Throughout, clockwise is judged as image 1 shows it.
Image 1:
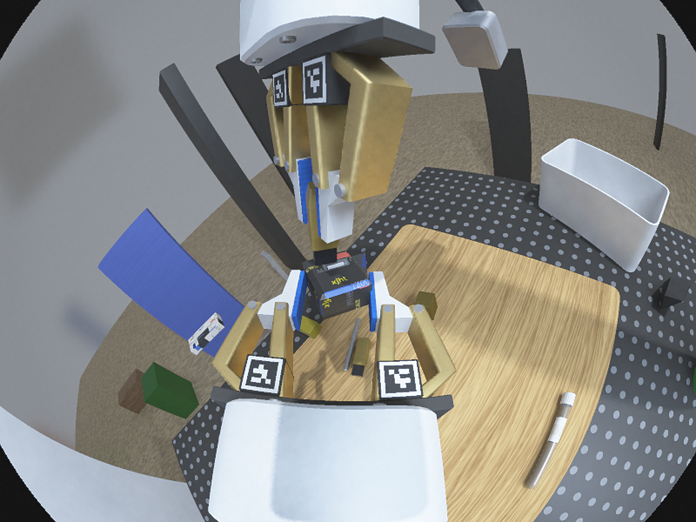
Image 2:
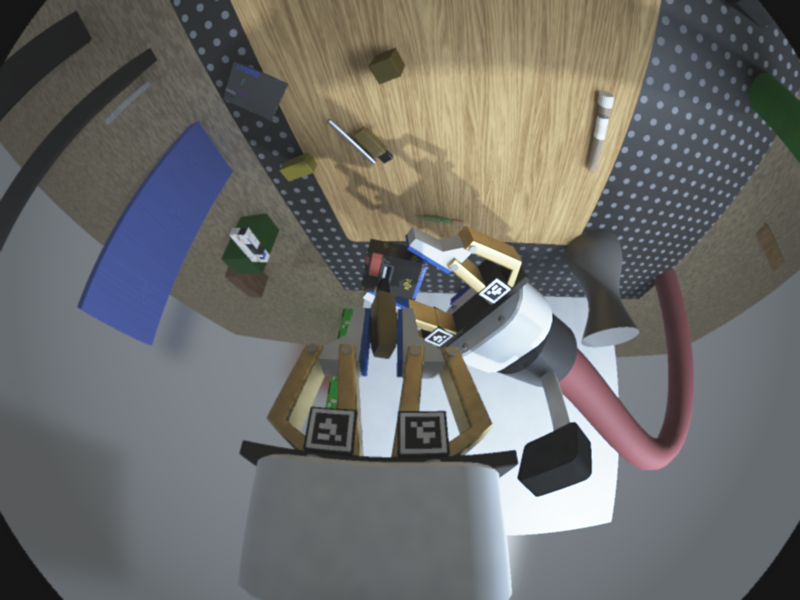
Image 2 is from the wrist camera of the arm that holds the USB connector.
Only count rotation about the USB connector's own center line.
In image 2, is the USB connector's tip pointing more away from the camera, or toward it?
Away
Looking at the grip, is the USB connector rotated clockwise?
Yes
